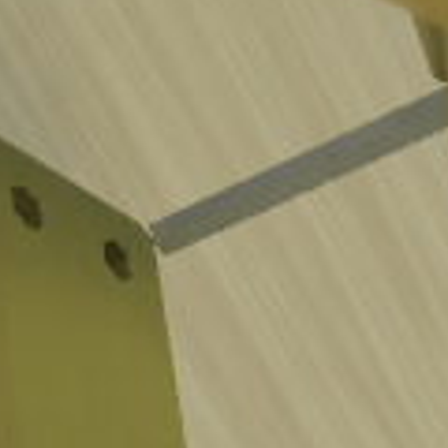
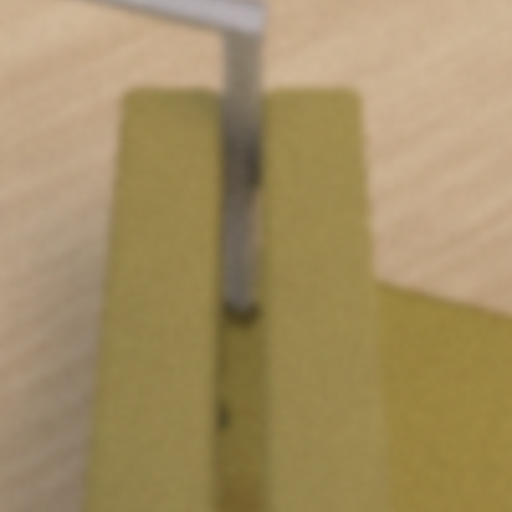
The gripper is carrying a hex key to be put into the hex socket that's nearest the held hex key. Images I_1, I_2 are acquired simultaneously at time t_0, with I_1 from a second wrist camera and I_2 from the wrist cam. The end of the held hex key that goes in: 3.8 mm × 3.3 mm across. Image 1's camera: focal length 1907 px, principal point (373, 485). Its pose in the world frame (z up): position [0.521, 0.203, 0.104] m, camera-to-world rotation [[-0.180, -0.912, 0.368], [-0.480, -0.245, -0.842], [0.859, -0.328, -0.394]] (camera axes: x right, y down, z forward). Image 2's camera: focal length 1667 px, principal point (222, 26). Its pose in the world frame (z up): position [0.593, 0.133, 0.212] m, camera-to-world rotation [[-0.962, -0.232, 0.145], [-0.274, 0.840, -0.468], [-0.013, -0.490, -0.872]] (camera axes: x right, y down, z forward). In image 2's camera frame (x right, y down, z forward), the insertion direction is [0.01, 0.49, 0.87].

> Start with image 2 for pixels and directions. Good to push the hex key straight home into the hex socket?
Yes. It's lined up and straight, so guide it straight in.
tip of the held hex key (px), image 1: (159, 239)
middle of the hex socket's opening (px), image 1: (117, 259)
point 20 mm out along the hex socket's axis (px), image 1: (293, 177)
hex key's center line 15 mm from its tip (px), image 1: (292, 178)
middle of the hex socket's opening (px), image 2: (241, 310)
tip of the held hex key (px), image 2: (241, 296)
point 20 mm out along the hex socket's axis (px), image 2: (240, 249)
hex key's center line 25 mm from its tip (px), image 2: (241, 215)
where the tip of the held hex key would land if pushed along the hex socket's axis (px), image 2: (241, 310)
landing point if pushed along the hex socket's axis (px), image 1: (117, 259)
